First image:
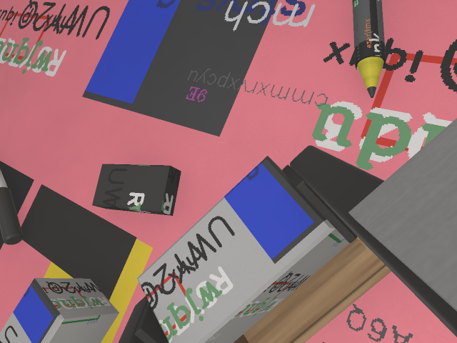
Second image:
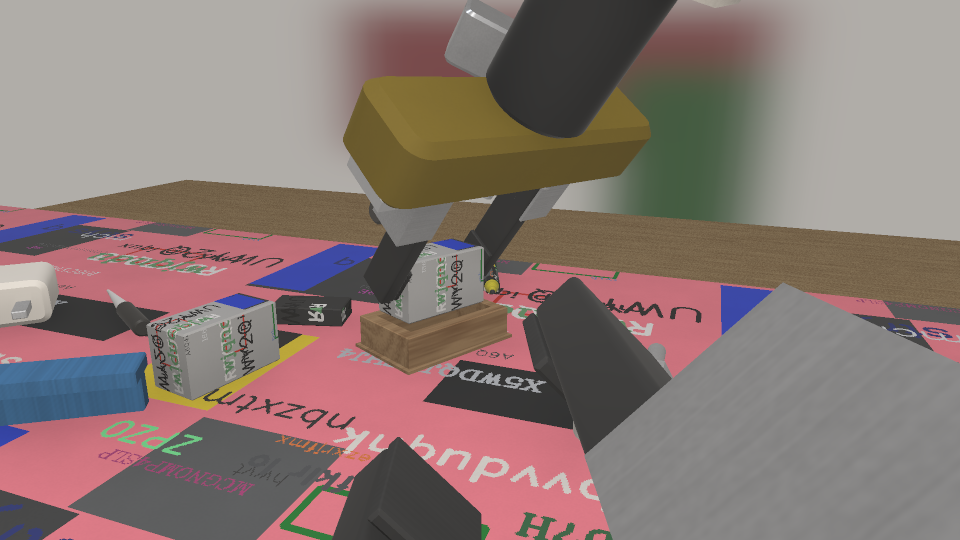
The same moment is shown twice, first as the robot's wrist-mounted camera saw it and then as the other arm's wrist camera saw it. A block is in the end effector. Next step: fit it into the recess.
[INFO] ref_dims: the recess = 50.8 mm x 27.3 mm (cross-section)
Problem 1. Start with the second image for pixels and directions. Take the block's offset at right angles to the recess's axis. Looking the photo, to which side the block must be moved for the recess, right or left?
Right

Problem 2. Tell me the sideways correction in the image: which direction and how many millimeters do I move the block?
Right, 1 mm

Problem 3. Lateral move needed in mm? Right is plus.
1 mm

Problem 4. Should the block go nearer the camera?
Yes
